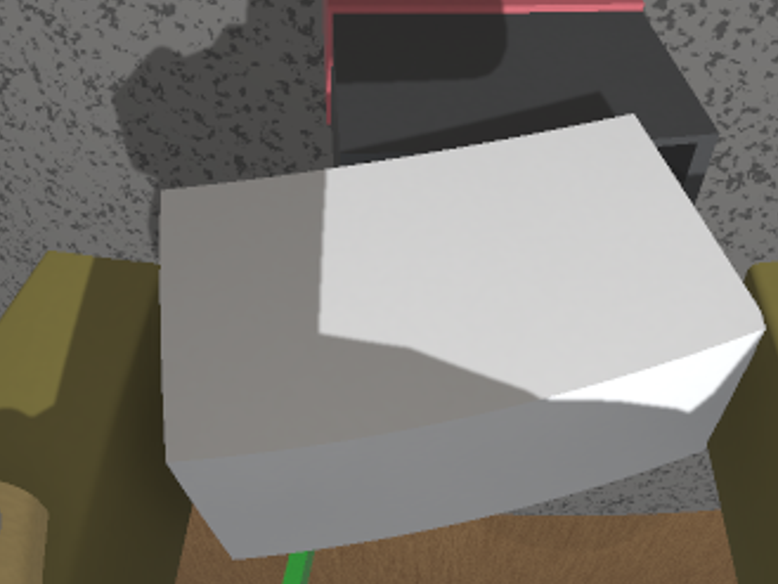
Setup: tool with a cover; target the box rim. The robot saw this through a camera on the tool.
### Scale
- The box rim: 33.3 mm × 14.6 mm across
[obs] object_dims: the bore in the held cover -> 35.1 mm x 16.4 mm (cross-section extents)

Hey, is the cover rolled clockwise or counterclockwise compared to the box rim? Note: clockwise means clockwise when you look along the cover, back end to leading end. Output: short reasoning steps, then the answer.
Across its leading end, its midline runs from (186, 264) to (617, 189)
Matched to the box rim, that would run from (183, 252) to (614, 202)
So it's rolled about 5° counterclockwise
Answer: Counterclockwise
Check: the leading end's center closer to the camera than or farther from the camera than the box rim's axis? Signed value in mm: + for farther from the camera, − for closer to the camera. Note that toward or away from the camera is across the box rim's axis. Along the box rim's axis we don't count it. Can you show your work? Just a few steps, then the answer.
Leading end at (409, 233), box rim at (529, 208)
Gap along the axis ≈ 2.4 mm
Pushed straight on, it lands at (406, 212)
Its miss has a component of 23.2 px closer to the camera
Scale that way ≈ 7.68 px/mm
Offset = 23.2 / 7.68 = 3.0 mm
Answer: -3.0
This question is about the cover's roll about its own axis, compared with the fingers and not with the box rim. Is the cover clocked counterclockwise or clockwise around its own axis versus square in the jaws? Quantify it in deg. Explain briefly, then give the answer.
Across its leading end, its midline runs from (186, 264) to (617, 189)
Square in the fingers, that would run from (187, 266) to (617, 188)
So it's rolled about 0°
Answer: 0°
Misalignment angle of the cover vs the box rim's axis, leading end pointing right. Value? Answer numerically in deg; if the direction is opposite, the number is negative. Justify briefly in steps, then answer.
Leading end at (409, 233)
20 mm back along its center line: (473, 440)
If it were straight, that would be at (444, 440)
The difference has a component of 27.7 px right
At about 14.75 px/mm, that's 27.7 / 14.75 = 1.9 mm
Its back end leans asin(1.9 / 20) = 5° that way, so its leading end points left
Answer: -5
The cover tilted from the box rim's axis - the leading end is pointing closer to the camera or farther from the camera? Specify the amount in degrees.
Closer, 3°
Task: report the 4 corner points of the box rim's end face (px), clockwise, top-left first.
(340, 153), (719, 133), (679, 244), (340, 270)
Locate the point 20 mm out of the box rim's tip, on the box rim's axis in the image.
(590, 395)
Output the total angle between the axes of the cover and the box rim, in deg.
6°
